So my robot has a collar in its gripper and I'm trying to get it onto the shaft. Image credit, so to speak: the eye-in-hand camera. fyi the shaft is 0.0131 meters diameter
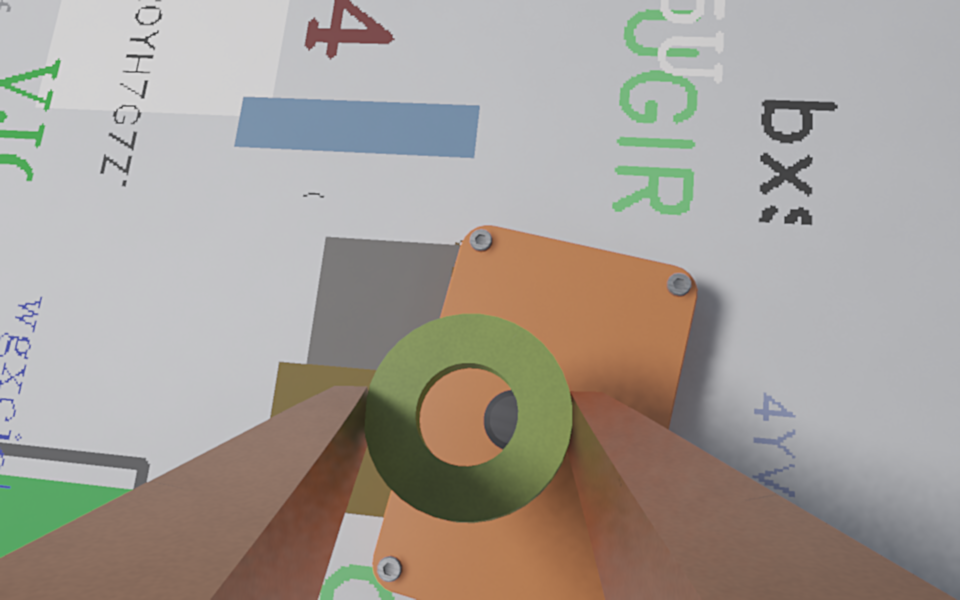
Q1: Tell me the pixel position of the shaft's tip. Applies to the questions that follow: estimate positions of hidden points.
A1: (513, 419)
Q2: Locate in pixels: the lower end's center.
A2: (469, 417)
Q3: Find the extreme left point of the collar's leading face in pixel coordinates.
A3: (370, 418)
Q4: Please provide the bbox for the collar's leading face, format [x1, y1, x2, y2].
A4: [370, 320, 572, 523]
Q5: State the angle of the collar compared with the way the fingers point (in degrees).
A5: 30°
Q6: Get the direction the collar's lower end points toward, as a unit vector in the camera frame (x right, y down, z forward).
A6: [0.11, 0.32, 0.94]
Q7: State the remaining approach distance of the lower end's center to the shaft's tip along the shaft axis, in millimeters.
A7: Unclear from nearly end-on: about 0 to 14 mm. A look from the side would help.
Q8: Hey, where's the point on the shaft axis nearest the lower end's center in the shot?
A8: (512, 419)
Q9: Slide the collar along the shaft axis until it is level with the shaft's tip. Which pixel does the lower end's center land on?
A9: (471, 418)
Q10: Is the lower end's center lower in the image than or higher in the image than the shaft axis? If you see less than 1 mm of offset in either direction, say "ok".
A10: ok
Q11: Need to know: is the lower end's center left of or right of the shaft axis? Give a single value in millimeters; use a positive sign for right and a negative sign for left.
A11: -9.0
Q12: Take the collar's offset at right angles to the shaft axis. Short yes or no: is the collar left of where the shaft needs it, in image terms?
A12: Yes
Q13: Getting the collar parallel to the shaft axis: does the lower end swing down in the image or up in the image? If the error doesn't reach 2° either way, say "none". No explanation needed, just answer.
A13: Up
